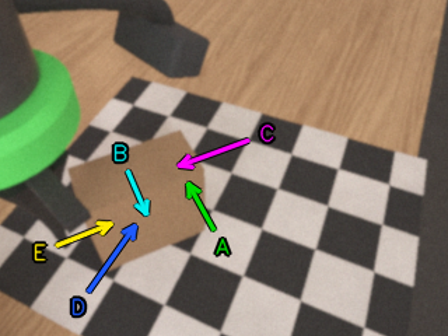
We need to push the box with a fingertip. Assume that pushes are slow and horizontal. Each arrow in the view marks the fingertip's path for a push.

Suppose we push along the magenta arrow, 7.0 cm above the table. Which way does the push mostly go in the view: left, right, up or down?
left

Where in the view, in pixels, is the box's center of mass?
[142, 202]

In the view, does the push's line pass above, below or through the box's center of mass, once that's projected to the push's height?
Through it

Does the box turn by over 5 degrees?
No
